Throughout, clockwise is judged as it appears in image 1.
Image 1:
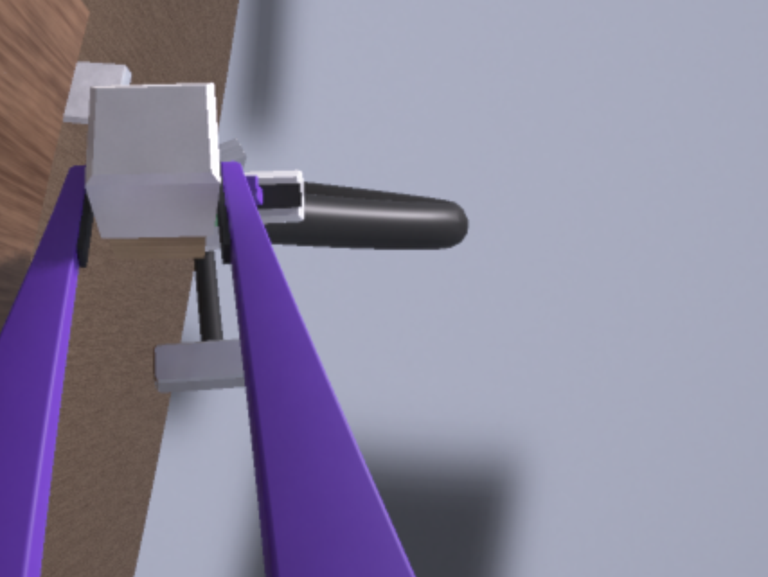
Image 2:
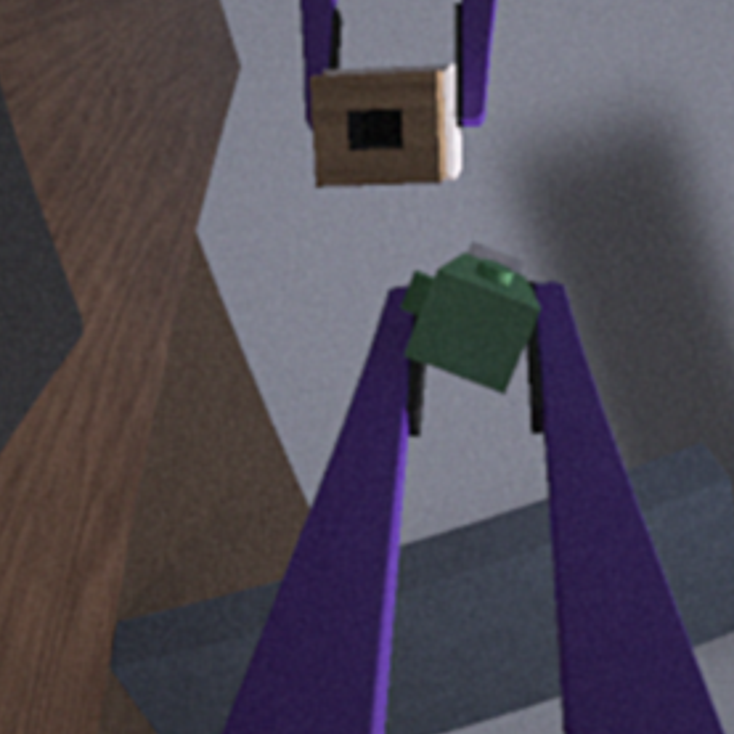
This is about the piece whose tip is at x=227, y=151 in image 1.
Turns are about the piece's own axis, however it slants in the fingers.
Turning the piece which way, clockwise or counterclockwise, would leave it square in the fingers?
clockwise
